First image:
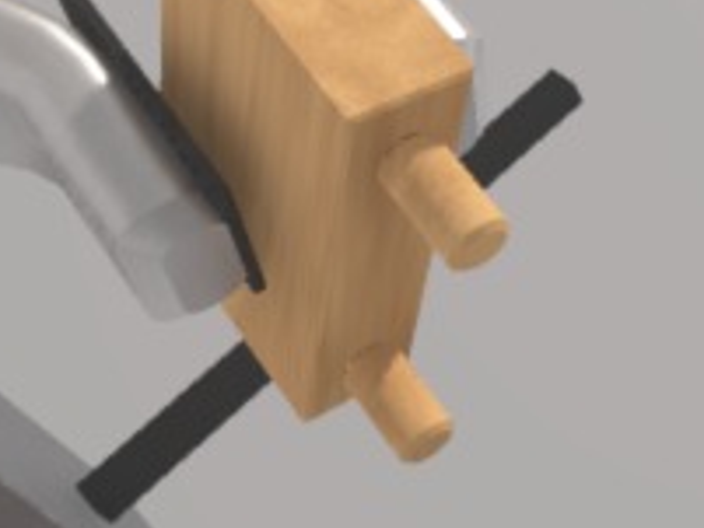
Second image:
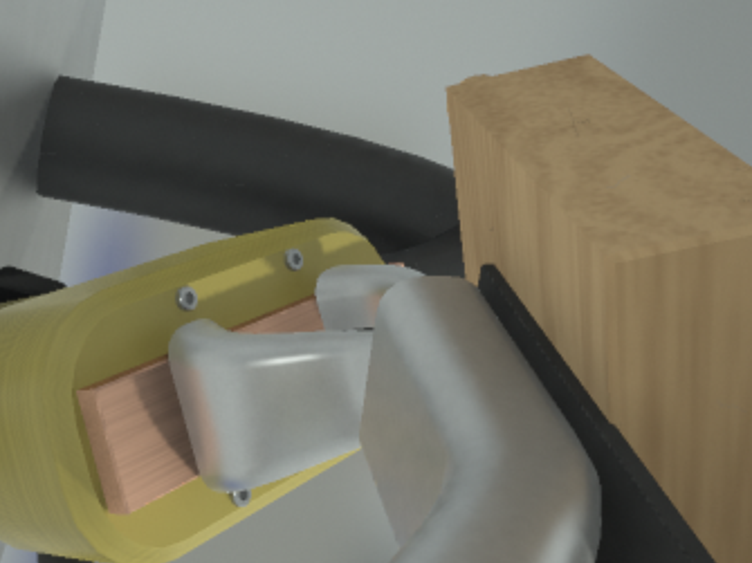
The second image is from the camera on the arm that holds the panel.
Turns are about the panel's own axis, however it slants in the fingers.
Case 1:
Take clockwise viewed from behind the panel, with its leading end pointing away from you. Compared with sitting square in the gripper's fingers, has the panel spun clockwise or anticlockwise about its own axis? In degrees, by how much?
Anticlockwise, 14°
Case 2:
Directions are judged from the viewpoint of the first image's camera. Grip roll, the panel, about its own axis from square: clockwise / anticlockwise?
Clockwise
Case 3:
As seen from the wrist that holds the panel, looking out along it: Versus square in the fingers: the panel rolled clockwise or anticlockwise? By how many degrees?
Anticlockwise, 14°
